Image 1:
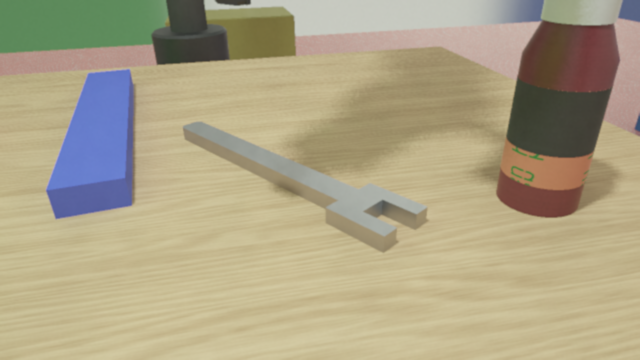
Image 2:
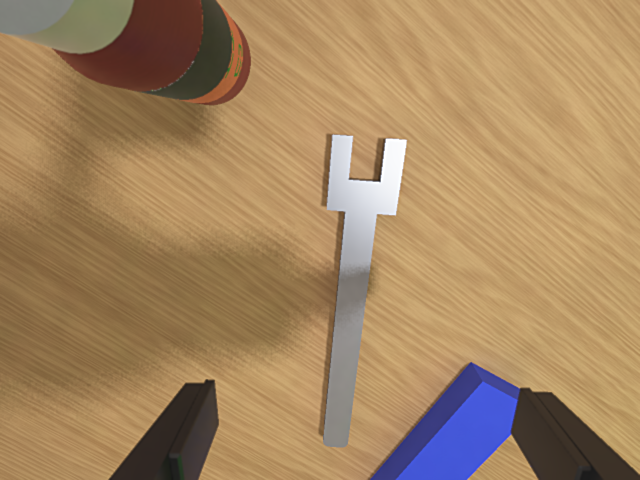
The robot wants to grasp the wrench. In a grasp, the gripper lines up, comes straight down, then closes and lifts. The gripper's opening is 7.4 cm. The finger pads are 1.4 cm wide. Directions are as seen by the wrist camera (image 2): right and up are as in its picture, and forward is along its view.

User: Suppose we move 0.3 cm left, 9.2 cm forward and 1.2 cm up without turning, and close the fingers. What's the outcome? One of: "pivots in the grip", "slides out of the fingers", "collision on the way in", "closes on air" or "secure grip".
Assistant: secure grip
